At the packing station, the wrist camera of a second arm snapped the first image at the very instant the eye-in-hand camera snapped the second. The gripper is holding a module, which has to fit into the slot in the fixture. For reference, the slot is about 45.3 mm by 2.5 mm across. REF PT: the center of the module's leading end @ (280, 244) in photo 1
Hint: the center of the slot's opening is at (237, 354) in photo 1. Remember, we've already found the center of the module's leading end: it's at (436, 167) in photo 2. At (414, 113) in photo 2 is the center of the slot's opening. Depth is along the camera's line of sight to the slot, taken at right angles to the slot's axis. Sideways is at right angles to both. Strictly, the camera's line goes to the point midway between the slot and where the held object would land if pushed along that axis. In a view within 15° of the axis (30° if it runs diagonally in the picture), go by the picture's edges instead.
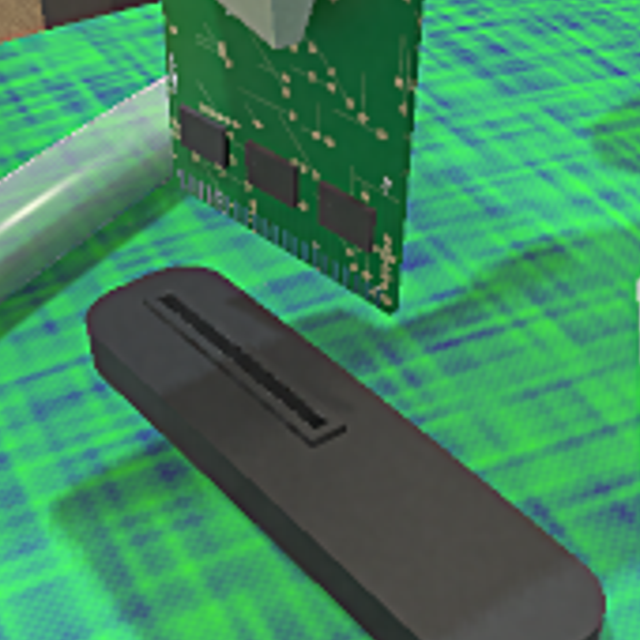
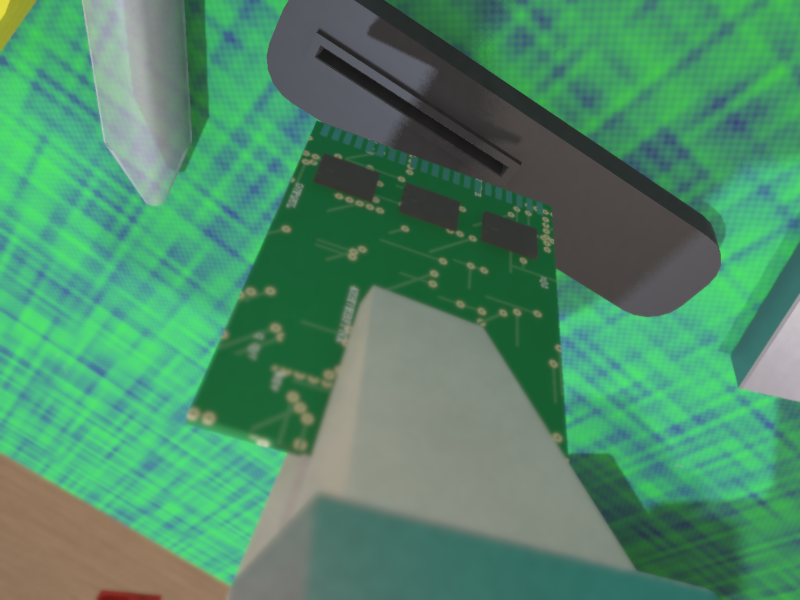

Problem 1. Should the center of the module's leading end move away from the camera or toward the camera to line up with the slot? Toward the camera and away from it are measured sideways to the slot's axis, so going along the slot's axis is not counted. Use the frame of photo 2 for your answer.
away
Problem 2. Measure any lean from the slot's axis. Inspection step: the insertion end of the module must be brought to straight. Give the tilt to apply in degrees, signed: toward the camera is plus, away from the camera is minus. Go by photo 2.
-2.8°
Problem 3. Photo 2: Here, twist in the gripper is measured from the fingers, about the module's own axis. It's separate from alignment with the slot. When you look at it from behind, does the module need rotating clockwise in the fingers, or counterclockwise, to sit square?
clockwise
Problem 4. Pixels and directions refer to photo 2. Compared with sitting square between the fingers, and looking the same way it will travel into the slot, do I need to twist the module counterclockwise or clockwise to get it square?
clockwise
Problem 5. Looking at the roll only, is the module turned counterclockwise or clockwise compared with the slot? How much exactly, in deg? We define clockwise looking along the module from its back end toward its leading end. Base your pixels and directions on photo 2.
9.9° counterclockwise
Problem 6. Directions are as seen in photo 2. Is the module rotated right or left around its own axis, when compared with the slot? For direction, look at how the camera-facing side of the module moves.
left
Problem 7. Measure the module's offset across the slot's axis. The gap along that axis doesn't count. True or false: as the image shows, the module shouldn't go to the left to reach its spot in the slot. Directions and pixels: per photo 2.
False
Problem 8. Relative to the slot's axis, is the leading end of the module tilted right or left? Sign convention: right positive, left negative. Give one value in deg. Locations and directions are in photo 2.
-6.8
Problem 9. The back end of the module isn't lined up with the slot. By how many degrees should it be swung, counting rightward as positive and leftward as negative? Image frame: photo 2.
-6.8°
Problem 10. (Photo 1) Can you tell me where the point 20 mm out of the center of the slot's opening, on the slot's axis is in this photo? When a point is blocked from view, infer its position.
(227, 250)
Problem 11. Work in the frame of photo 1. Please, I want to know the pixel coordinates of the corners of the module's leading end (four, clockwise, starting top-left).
(176, 186), (183, 182), (396, 310), (388, 316)
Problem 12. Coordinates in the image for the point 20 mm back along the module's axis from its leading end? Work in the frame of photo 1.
(279, 133)
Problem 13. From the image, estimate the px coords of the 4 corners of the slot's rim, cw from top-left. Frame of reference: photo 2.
(321, 46), (507, 167), (500, 176), (316, 57)
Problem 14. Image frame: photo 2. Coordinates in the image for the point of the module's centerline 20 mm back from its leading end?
(424, 238)
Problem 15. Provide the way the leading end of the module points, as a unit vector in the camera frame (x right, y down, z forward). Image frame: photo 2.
[0.12, -0.69, 0.71]
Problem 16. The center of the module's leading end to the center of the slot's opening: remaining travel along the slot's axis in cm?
2.29 cm
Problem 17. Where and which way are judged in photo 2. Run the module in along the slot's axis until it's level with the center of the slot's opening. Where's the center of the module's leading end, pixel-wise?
(455, 115)
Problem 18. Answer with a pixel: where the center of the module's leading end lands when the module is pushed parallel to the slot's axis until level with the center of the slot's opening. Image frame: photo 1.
(287, 364)
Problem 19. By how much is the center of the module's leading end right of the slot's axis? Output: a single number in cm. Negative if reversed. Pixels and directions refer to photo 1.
+0.78
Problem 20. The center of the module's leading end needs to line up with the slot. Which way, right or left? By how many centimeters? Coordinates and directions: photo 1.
0.78 cm left
